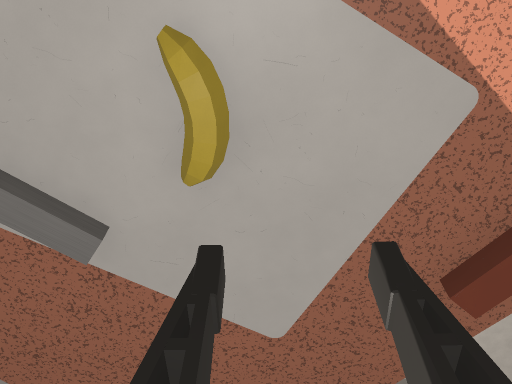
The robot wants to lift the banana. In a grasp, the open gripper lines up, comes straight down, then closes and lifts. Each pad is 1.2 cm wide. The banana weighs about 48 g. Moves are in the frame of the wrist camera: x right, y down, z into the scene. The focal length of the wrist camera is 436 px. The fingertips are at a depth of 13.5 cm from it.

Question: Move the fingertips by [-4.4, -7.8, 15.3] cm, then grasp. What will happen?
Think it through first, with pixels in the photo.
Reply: Open fingertips: [174, 107] and [242, 105]
Their height above the table: 1.0 cm
Way in: clear.
The fingers overlap it by 1.6 cm from their tips.
Width at the pads: 3.0 cm
Once gripped, the pads press on it head-on.
Weight: about 48 g
Center of mass: [199, 114], 0.5 cm horizontally from the middle of where it's gripped
The pads can hold that.
Answer: It's held firmly, and lifts cleanly.

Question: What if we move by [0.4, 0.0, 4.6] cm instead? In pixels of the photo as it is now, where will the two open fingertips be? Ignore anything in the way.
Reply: [241, 245] and [350, 243]

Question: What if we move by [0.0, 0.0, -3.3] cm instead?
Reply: [214, 285] and [405, 281]

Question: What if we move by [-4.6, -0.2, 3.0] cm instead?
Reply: [109, 245] and [227, 242]

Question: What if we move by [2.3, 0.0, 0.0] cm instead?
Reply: [297, 262] and [442, 260]
